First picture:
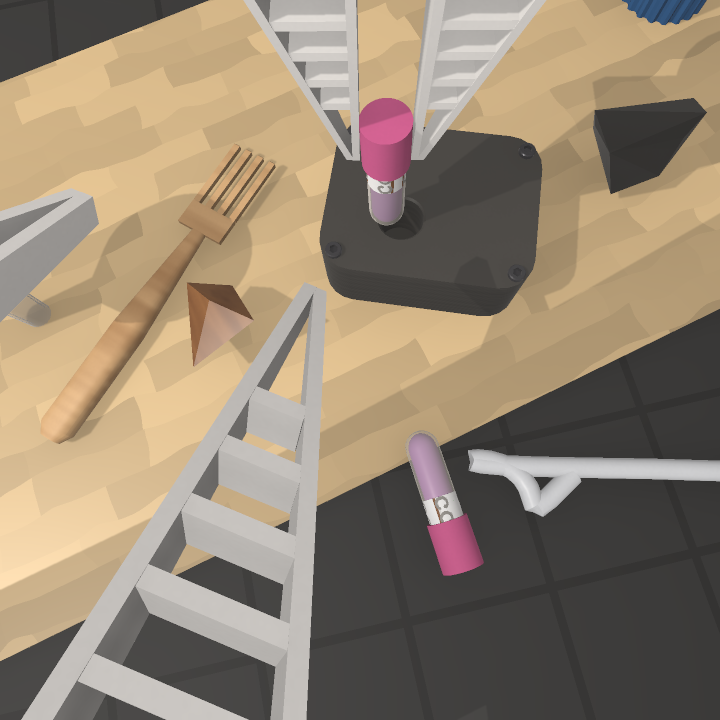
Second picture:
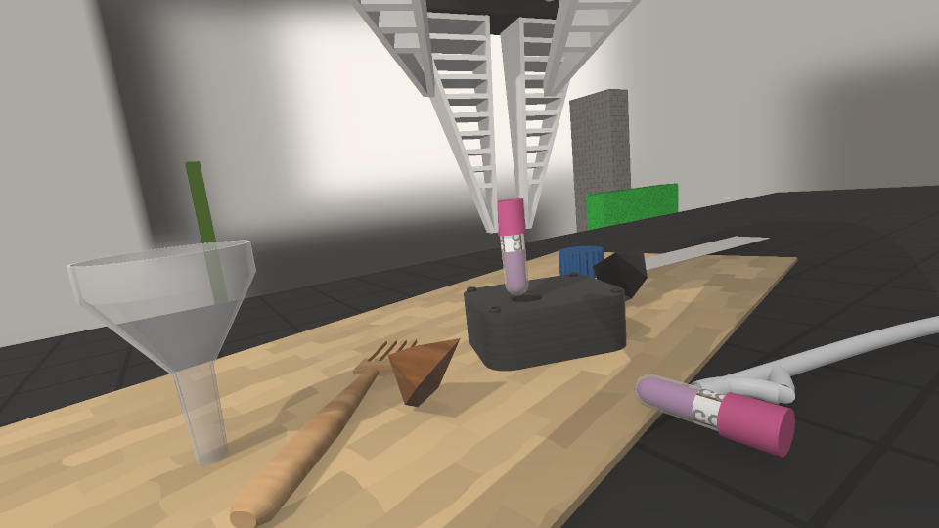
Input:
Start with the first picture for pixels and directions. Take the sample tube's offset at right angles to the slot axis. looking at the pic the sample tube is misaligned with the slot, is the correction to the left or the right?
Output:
to the right

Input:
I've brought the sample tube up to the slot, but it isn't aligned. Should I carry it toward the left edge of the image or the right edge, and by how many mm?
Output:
The right edge, 4.7 mm

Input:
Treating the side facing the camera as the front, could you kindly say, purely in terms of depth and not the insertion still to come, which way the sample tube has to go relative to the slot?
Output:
Toward the back

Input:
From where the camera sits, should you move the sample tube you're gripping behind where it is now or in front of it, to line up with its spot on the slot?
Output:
Behind
